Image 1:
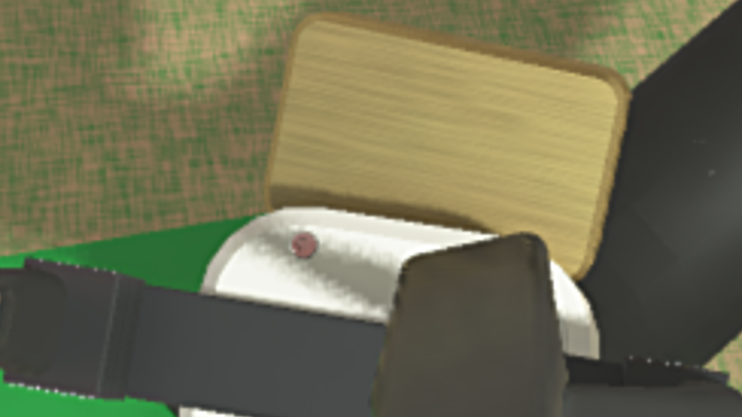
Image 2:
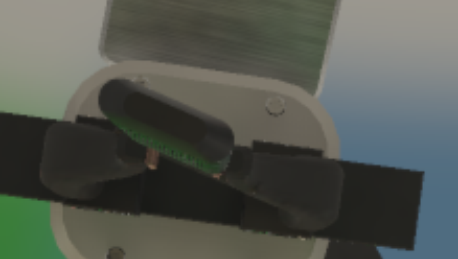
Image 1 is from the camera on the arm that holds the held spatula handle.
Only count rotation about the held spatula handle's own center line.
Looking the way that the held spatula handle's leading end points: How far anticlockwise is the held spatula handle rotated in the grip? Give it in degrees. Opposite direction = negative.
16

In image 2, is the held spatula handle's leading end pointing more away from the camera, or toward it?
toward
